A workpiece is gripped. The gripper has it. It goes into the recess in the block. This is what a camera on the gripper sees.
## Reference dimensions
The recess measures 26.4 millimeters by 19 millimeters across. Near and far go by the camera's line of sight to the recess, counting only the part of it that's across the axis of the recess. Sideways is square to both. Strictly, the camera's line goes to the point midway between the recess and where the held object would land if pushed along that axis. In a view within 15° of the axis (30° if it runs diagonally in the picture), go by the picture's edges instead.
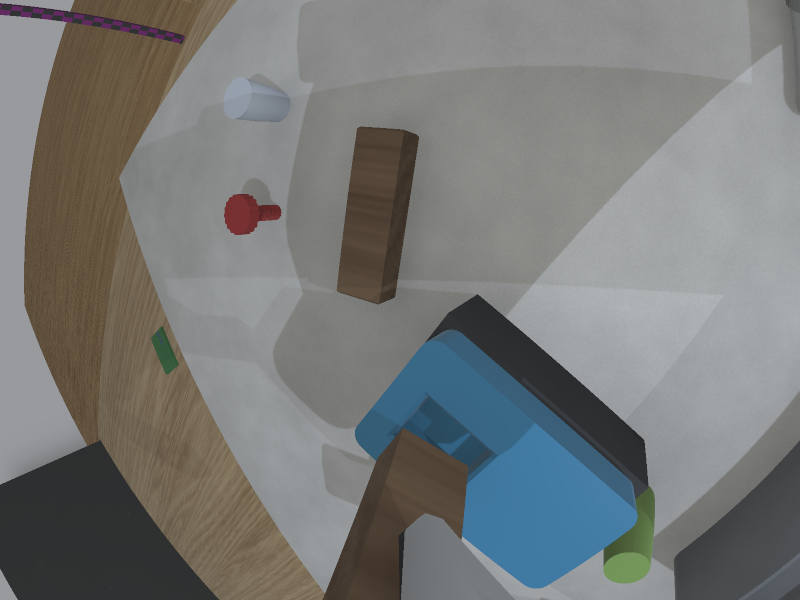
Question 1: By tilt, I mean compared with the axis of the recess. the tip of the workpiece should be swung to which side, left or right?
right
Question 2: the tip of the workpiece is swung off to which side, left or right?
left
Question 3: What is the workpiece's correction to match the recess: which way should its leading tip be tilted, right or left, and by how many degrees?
Right, 16 degrees
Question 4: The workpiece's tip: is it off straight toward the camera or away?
Toward, by 3°.
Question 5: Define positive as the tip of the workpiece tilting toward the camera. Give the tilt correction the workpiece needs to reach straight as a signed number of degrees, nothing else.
-3
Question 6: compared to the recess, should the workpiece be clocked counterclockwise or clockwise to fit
clockwise
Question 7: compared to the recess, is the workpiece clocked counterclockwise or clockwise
counterclockwise
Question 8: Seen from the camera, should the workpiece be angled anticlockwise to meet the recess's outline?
No
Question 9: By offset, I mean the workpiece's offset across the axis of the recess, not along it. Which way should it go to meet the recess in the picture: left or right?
Right
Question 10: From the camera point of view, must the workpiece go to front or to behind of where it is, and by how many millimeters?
To behind, 1.3 mm
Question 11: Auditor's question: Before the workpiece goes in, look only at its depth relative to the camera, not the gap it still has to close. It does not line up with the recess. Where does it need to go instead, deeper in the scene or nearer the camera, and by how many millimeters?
Deeper in the scene, 1.3 mm
